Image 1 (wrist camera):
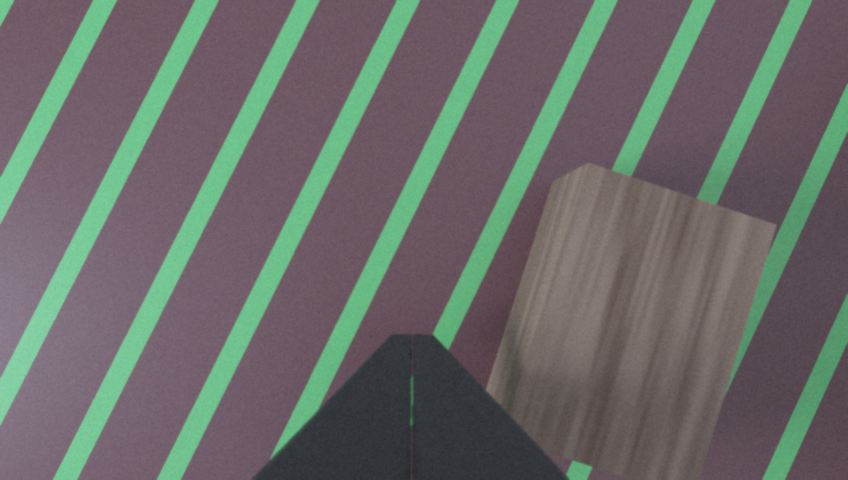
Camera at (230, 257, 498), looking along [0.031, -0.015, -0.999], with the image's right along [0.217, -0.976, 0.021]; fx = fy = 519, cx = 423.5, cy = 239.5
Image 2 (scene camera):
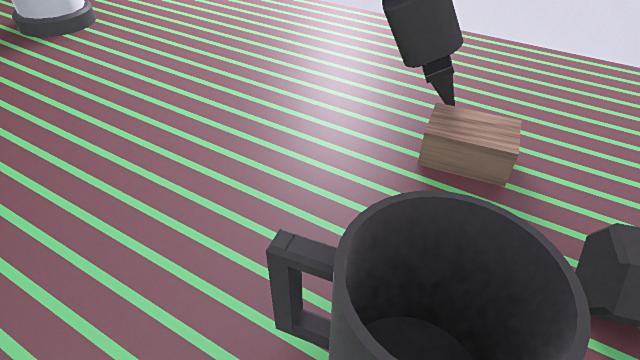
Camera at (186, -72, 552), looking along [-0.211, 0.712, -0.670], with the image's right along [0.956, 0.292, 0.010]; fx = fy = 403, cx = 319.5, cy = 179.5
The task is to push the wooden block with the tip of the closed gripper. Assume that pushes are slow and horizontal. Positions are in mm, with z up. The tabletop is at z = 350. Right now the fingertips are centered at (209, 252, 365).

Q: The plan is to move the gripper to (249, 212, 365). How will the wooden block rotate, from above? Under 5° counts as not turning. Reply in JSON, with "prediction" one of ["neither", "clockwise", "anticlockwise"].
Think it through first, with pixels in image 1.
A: The push goes from (412, 341) to (597, 221).
In image 1, it goes mostly right.
The center of mass is at (614, 321).
The push's line passes above the center of mass.
Pushing right, above the center of mass, turns it clockwise.
Answer: {"prediction": "clockwise"}
